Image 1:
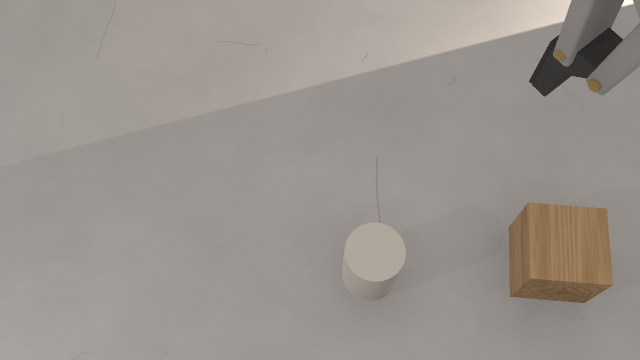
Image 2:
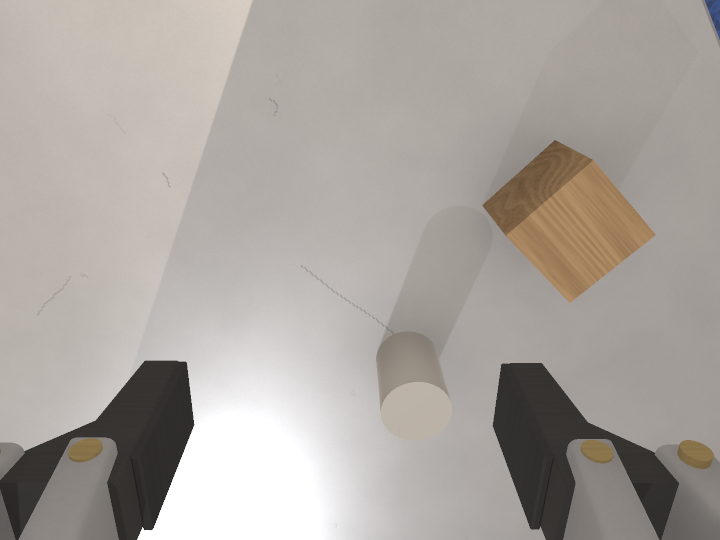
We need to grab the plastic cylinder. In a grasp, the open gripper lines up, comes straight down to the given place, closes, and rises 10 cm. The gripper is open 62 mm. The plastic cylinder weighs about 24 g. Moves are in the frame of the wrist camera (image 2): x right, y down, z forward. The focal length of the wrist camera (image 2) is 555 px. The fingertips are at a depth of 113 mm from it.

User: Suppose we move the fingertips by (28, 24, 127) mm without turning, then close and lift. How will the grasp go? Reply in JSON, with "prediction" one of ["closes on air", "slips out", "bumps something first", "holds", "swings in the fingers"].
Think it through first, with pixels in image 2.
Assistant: Open fingertips: (345, 384) and (488, 384)
Their height above the table: 23 mm
Way in: clear.
The fingers overlap it by 17 mm from their tips.
Width at the pads: 28 mm
Once gripped, the pads press on it head-on.
Weight: about 24 g
Center of mass: (411, 383), 1 mm horizontally from the middle of where it's gripped
The pads can hold that.
Answer: {"prediction": "holds"}
